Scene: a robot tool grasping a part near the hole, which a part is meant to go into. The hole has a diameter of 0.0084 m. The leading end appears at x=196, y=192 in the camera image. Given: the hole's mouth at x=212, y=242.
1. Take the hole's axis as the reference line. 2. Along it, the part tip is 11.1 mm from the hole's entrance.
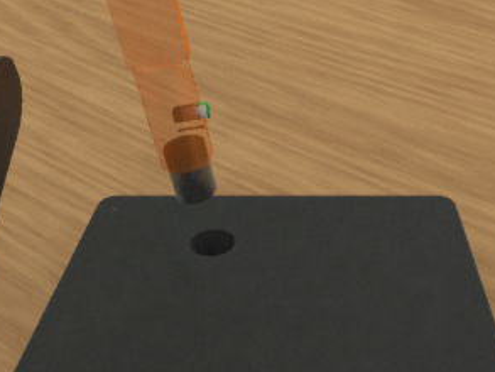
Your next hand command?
Tilt the part's rear end 10° to the right and 2° away from the viewer, pivoting on its leading end. Shift the part 2 mm to the right and 1 mm away from the viewer. Then push it straight in.
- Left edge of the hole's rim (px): x=189, y=244
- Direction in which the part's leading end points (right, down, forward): [0.19, 0.89, 0.41]
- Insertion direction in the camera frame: [0.03, 0.93, 0.36]
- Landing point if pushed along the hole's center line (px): x=200, y=245
